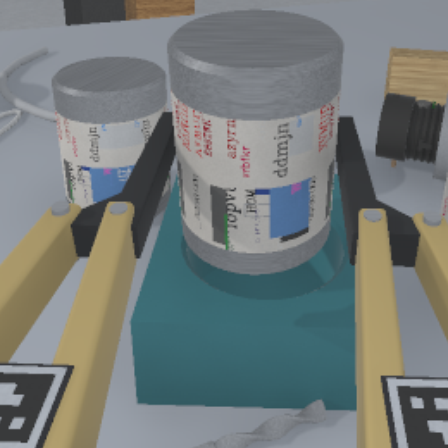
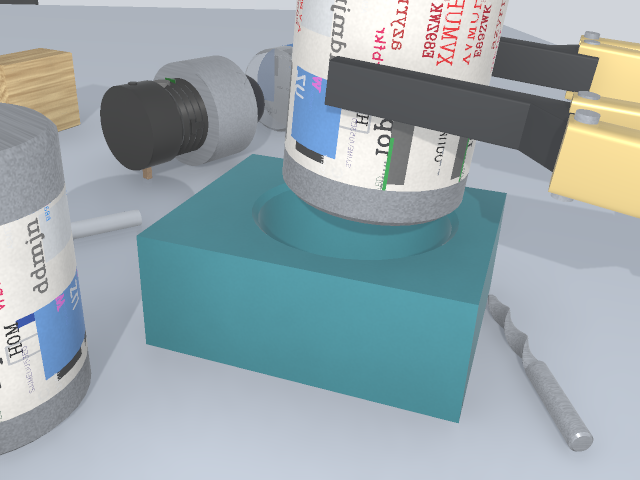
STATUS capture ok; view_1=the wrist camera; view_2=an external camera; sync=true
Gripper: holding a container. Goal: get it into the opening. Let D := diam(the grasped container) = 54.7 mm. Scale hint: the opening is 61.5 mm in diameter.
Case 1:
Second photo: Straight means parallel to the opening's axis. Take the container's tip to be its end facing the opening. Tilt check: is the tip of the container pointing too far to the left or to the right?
left

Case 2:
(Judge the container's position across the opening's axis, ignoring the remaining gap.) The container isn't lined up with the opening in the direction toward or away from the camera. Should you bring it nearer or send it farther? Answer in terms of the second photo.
Farther

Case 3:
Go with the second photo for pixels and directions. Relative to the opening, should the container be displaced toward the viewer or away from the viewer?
Away from the viewer

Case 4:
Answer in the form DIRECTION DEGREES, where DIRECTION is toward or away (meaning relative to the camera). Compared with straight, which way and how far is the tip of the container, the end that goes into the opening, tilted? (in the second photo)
away 2.7

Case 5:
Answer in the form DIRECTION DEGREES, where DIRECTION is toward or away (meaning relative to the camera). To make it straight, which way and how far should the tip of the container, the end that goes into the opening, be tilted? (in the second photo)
toward 2.7

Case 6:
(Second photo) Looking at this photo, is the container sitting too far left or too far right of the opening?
It's sitting too far right.
